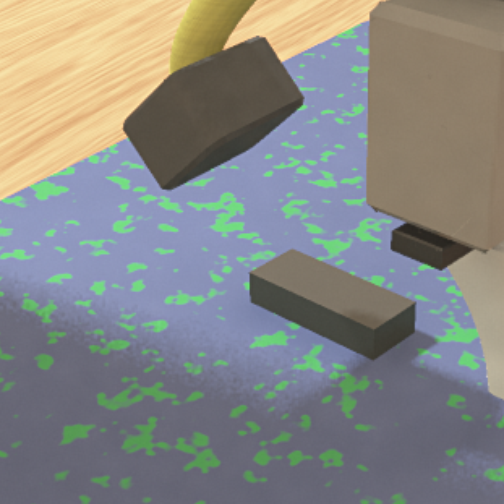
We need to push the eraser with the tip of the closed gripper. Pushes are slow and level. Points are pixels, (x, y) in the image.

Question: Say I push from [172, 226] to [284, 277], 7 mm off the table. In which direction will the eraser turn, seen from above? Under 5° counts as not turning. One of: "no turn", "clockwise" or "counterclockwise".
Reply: no turn
